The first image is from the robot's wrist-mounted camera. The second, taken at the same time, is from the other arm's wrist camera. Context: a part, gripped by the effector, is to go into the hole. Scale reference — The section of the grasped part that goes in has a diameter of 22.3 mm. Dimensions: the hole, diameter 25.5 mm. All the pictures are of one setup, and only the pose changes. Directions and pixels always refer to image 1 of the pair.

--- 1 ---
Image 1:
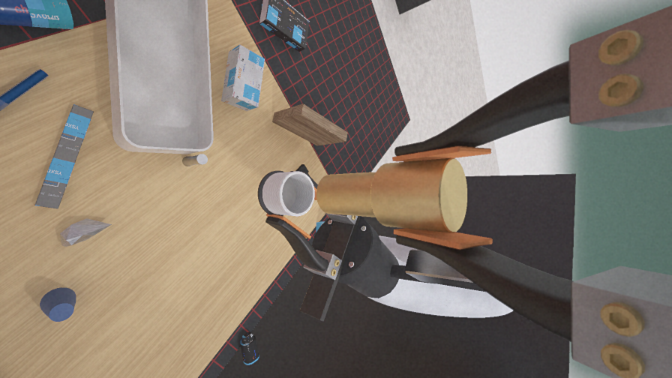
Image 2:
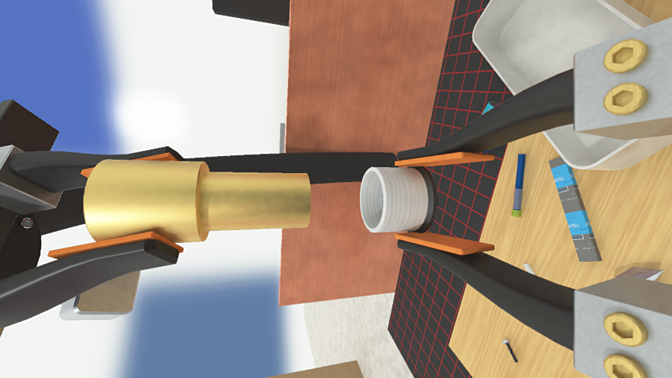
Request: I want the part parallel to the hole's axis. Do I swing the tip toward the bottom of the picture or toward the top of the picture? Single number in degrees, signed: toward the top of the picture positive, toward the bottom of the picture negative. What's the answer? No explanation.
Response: 0.0
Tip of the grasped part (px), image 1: (330, 194)
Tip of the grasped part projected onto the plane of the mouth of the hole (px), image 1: (298, 193)
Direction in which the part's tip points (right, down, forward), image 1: [-0.73, 0.01, 0.68]

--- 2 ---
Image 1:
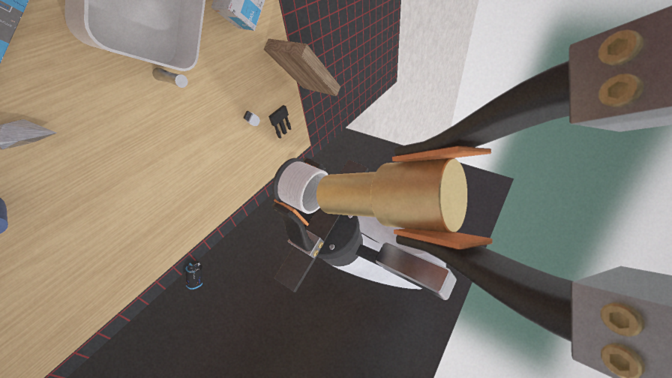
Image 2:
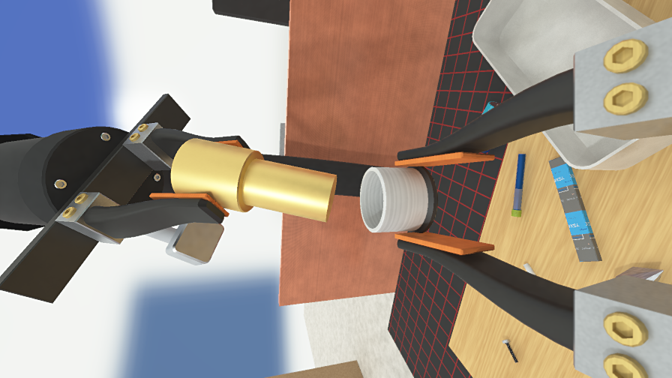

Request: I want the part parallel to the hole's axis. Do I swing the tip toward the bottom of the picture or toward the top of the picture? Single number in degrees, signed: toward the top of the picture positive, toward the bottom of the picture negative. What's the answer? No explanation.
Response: +16.5
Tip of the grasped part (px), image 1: (330, 194)
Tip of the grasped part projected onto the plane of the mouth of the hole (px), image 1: (310, 184)
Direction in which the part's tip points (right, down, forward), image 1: [-0.73, 0.01, 0.68]
